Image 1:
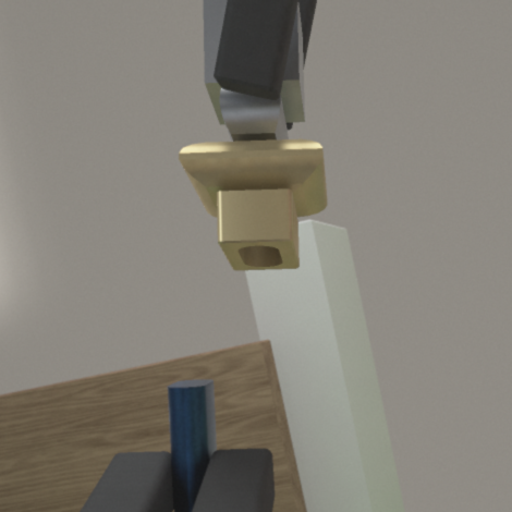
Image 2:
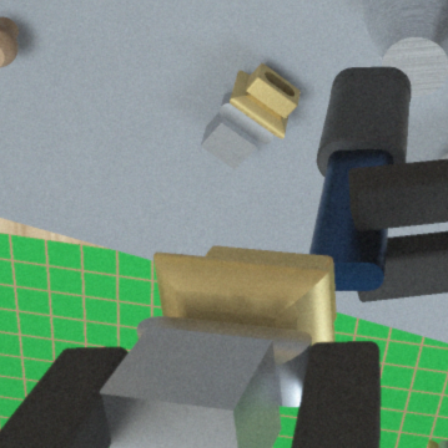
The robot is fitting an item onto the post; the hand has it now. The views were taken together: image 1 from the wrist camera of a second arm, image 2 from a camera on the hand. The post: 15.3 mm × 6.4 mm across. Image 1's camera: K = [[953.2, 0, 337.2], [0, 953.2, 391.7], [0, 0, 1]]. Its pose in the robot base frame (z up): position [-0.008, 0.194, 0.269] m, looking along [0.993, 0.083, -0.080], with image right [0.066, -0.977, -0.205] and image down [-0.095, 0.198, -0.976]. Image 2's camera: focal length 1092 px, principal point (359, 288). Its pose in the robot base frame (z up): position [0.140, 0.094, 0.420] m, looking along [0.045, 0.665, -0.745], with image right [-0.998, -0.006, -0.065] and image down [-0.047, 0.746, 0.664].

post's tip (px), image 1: (191, 383)
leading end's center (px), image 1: (261, 256)
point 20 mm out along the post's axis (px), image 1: (185, 264)
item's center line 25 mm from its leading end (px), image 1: (257, 120)
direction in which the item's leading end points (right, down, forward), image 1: [0.03, 1.00, -0.09]
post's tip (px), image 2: (344, 277)
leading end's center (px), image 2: (274, 282)
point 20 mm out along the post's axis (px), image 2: (335, 335)
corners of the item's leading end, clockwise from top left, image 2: (210, 244), (333, 255), (337, 319), (218, 307)
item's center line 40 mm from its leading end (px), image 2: (185, 427)
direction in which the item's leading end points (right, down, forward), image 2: [0.25, -0.52, 0.82]
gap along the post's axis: 21.4 mm
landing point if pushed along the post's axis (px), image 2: (289, 222)
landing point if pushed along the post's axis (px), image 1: (265, 376)
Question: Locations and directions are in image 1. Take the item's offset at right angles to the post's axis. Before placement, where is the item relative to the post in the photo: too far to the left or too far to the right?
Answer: It's too far to the right.
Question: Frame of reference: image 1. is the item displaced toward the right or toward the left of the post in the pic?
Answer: toward the right
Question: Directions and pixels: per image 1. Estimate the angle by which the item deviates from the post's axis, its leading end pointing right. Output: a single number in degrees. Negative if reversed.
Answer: -1.4
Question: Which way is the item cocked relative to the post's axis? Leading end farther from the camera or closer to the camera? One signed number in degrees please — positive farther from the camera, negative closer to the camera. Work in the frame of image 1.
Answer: -10.5
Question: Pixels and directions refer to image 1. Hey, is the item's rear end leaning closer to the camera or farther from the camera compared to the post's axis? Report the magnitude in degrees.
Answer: farther, 10.5°
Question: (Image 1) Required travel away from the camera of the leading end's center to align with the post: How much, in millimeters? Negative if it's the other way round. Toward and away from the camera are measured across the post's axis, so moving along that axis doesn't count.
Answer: -8.2
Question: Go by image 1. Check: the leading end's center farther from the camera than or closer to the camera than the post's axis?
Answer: farther
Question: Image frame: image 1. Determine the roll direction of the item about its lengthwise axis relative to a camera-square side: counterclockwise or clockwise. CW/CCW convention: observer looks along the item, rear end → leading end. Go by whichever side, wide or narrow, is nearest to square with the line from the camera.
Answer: clockwise
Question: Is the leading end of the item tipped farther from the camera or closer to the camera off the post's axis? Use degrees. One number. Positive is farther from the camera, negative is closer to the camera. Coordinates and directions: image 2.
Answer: -2.3
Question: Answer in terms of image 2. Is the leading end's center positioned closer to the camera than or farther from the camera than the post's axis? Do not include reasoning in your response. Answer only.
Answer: closer
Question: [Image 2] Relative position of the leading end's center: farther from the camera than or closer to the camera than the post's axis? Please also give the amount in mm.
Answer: closer, 9.4 mm
